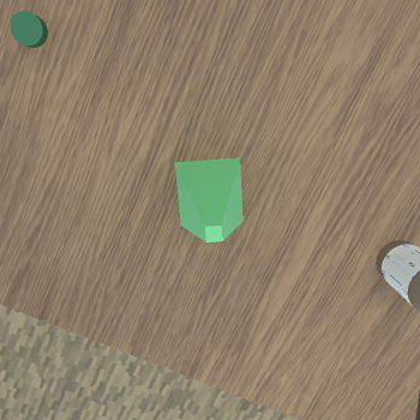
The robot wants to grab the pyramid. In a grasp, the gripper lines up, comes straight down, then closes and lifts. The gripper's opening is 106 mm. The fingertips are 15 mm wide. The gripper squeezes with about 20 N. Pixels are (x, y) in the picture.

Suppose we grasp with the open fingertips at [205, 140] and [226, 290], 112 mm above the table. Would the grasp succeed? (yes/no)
yes
